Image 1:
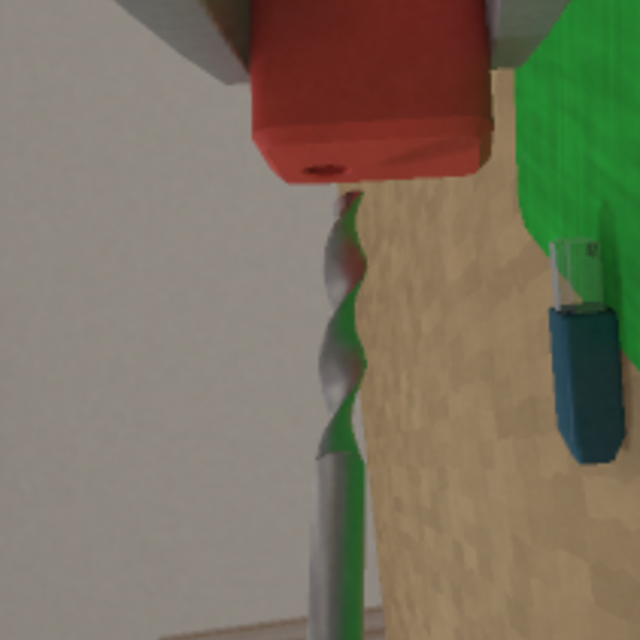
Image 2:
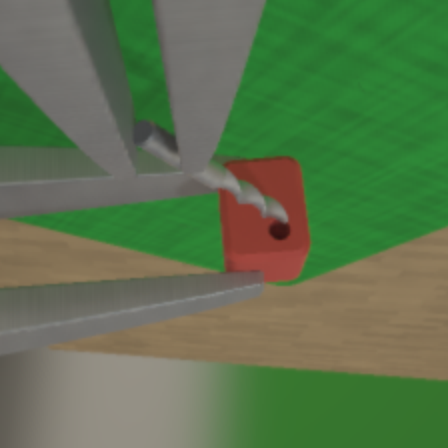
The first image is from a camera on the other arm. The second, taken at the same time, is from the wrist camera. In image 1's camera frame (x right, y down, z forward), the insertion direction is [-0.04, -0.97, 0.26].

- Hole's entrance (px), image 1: (327, 171)
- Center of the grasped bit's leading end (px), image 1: (347, 200)
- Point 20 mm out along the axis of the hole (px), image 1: (331, 313)
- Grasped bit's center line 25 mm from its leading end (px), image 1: (343, 352)
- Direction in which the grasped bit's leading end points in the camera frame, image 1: [-0.01, -0.75, 0.66]
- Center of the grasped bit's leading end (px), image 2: (280, 215)
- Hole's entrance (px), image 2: (279, 229)
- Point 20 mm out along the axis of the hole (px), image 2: (284, 206)
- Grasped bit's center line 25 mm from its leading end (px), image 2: (242, 192)
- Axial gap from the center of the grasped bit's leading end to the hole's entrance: 4.3 mm
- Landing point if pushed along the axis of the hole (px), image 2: (279, 220)
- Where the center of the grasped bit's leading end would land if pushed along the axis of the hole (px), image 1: (346, 171)
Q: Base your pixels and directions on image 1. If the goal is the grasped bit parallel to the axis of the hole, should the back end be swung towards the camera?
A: No
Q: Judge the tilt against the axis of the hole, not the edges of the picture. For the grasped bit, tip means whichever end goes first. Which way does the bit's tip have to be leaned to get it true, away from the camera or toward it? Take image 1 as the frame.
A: Toward
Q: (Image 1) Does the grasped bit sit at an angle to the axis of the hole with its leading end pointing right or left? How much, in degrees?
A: 3 deg right
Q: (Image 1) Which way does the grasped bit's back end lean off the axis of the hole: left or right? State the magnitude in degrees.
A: 3 deg left
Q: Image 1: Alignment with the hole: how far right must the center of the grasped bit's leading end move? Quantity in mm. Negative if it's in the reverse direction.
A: -2.7
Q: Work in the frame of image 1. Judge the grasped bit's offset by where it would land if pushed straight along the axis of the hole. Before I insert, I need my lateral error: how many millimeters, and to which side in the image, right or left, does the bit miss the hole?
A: 2.7 mm, right
